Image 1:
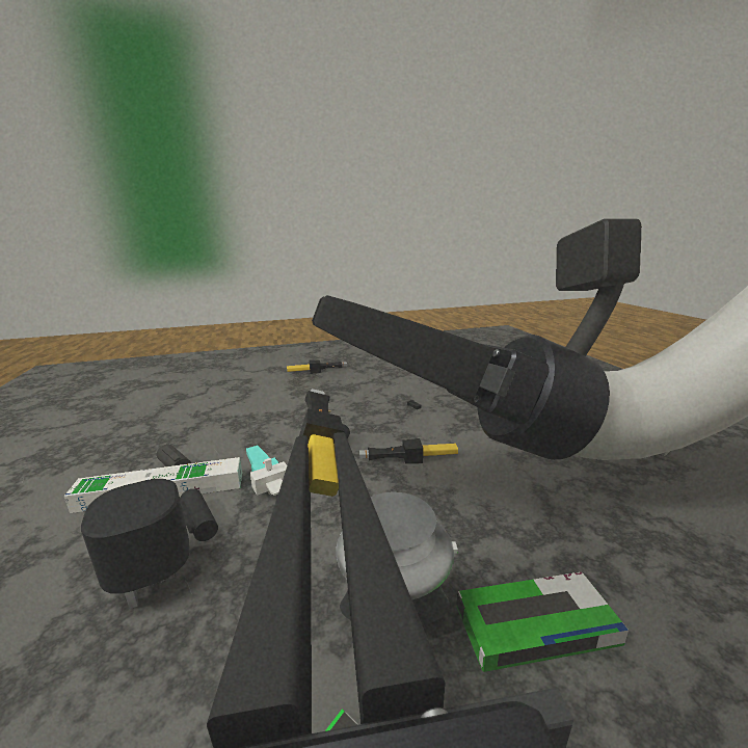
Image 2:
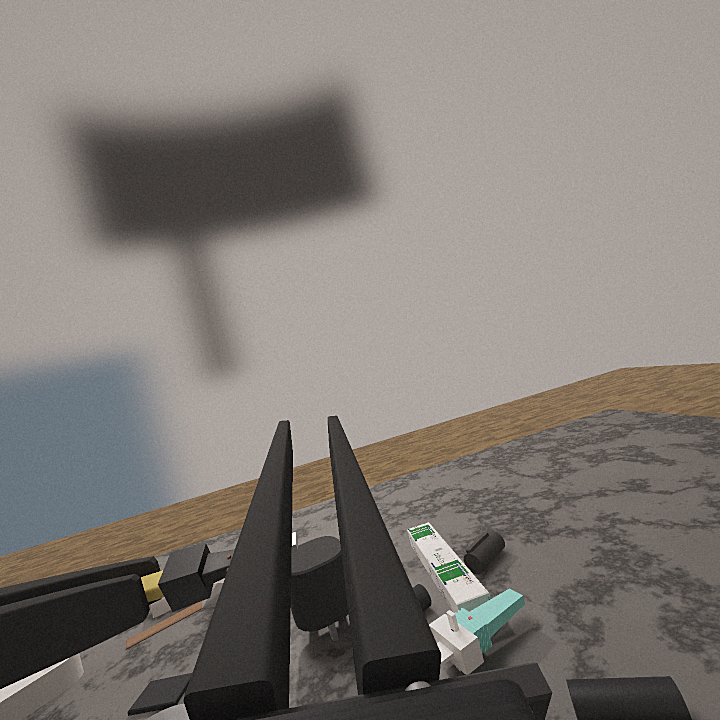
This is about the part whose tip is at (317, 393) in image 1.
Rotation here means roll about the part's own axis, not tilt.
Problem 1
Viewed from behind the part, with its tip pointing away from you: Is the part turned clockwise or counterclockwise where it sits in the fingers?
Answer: clockwise
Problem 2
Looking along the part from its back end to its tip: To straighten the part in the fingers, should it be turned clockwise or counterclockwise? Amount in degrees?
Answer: 20° counterclockwise
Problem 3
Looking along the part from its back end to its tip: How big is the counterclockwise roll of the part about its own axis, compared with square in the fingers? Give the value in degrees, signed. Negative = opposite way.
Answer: -20
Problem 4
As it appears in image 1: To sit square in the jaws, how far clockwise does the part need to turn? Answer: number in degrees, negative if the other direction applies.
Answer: -20
